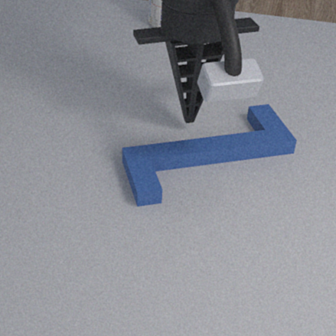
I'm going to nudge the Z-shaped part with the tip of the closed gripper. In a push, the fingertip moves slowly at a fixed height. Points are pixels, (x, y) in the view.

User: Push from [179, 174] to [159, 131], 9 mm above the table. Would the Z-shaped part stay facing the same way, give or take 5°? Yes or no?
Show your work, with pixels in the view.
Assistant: In the view, it goes mostly up.
The center of mass is at [208, 150].
The push's line passes left of the center of mass.
Pushing up, left of the center of mass, turns it clockwise.
Answer: No
